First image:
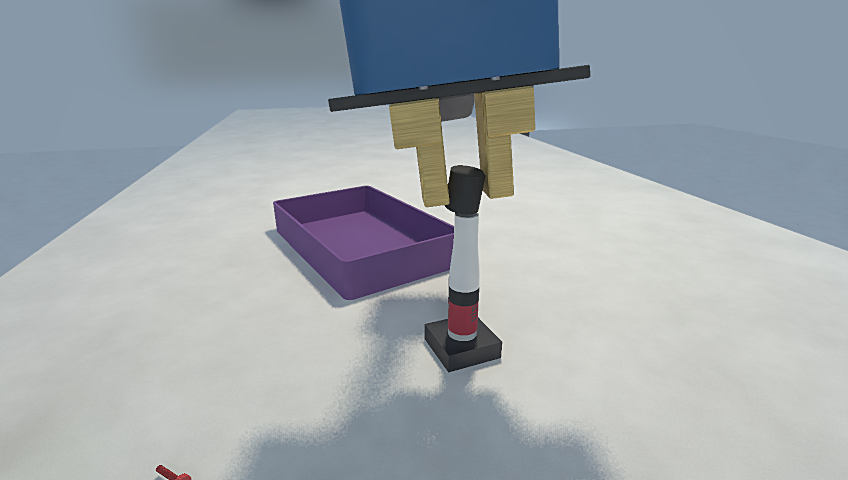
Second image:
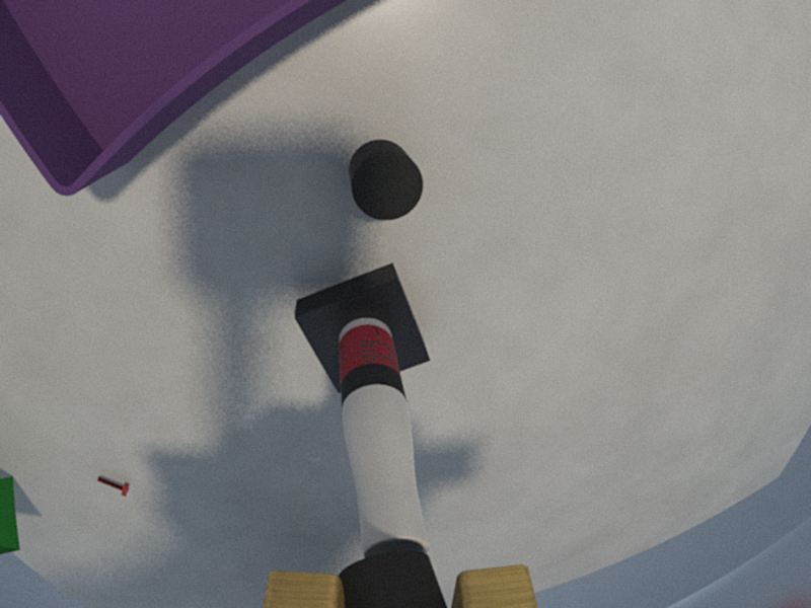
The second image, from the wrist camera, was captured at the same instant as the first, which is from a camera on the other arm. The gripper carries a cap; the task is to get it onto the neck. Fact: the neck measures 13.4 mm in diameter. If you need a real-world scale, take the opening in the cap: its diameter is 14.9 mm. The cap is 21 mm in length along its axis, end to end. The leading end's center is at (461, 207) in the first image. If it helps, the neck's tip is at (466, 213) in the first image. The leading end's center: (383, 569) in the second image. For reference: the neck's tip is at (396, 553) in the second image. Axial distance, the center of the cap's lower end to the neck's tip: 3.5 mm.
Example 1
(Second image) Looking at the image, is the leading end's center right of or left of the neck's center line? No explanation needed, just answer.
left
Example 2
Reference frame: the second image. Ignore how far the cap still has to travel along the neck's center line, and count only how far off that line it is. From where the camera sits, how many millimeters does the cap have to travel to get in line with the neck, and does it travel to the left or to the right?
3.1 mm, to the right
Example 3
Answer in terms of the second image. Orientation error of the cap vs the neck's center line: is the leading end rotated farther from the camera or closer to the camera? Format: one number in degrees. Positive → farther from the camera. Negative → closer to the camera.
-5
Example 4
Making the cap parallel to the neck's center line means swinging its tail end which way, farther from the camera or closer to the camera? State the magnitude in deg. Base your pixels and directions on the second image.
closer, 5°
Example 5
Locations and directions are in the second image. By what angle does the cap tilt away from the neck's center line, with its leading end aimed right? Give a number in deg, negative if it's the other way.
-7
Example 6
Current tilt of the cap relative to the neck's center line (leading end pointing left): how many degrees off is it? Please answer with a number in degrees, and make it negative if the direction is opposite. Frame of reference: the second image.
7
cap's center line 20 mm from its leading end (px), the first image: (468, 172)
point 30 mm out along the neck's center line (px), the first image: (468, 159)
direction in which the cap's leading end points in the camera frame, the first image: [-0.13, 0.88, 0.45]
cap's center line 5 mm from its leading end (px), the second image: (390, 591)
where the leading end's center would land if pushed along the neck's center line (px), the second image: (381, 554)
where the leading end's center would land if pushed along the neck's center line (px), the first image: (461, 213)
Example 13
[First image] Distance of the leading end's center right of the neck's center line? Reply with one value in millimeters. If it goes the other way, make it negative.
-3.1
